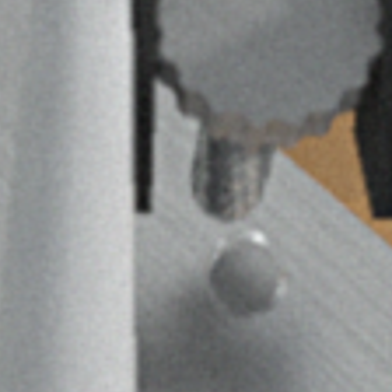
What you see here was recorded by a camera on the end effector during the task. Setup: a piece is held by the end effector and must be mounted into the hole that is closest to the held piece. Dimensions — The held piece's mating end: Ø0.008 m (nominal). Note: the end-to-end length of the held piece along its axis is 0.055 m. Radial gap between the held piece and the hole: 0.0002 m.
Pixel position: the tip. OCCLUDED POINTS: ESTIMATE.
x=226, y=185
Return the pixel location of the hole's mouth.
x=245, y=273
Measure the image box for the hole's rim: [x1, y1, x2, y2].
[210, 237, 281, 310]
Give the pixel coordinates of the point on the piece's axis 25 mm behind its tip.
x=243, y=117
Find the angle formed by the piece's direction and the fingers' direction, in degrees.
45.2
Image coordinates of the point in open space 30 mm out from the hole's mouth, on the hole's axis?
x=265, y=209
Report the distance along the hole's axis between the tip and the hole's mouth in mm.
Hard to tell from nearly end-on: about 8 to 34 mm. A look from the side would help.
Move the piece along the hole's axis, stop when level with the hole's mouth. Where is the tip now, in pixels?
x=210, y=251
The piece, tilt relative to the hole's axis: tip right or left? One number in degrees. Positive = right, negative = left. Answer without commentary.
0.0
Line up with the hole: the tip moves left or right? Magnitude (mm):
4.1 mm right
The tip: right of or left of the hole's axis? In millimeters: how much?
4.1 mm left
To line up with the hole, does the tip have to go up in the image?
no
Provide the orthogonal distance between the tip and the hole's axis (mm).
4.8
